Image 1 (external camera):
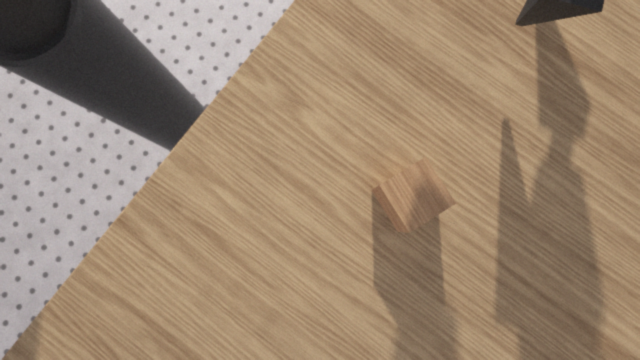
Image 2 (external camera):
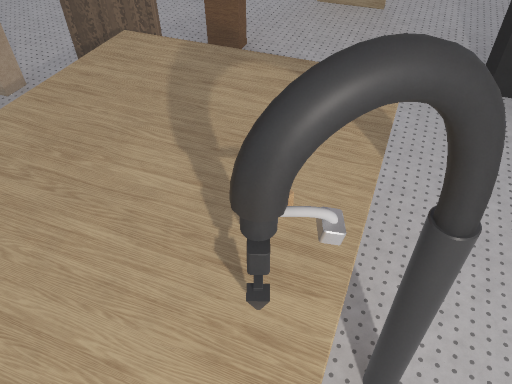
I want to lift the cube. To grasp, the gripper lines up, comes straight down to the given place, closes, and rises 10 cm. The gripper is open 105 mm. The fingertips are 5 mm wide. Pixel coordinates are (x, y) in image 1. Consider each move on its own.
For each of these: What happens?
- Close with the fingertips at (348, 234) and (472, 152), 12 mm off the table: It's held firmly, and lifts cleanly.
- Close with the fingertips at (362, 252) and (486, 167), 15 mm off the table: It's held firmly, and lifts cleanly.
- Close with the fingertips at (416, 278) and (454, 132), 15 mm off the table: It slips out as the fingers close.
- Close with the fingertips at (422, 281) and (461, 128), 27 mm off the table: It slips out as the fingers close.
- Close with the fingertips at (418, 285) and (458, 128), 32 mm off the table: It slips out as the fingers close.
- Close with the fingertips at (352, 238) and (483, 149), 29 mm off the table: It's held firmly, and lifts cleanly.
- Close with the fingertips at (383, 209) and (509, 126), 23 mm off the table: It's held firmly, and lifts cleanly.
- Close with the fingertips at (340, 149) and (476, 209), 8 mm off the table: It's held firmly, and lifts cleanly.
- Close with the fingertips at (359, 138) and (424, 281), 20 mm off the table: It's held firmly, and lifts cleanly.
